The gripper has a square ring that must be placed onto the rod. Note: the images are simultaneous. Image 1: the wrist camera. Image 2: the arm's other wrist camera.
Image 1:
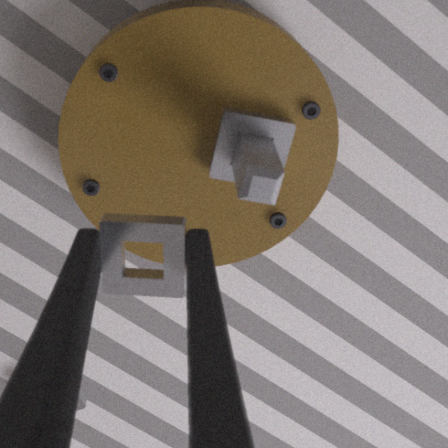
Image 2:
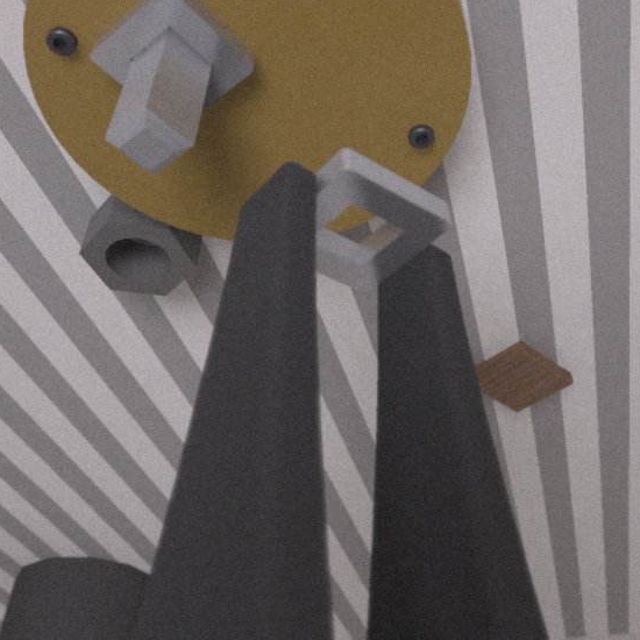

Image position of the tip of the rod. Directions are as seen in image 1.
(262, 188)

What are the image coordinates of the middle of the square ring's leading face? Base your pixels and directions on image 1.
(145, 251)

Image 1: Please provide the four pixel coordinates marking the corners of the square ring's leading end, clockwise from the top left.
(102, 212), (186, 216), (186, 288), (106, 283)

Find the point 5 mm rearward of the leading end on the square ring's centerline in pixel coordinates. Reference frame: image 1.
(142, 260)

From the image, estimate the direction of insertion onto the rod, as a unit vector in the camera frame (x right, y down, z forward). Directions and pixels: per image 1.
[0.02, -0.41, 0.91]

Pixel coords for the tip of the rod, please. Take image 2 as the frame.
(147, 150)

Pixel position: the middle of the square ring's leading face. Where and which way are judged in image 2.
(354, 214)

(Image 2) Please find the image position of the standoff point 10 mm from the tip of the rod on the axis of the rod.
(136, 189)

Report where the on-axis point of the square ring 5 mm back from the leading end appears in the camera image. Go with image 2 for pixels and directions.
(356, 236)

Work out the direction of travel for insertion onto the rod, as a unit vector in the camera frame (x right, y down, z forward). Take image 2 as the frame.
[0.00, -0.70, 0.72]

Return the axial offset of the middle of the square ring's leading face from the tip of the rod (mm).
7.3 mm

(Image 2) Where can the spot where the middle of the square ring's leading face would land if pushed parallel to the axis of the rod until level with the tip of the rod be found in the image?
(354, 185)

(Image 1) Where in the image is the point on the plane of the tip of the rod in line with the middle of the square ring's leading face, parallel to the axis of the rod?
(146, 237)

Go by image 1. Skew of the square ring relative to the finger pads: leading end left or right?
right

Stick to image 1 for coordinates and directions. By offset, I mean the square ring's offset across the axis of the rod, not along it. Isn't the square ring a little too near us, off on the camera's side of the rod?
No

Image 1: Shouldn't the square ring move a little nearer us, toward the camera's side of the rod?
Yes

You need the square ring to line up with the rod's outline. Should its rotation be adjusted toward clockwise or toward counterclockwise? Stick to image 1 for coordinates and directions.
It should be adjusted toward clockwise.
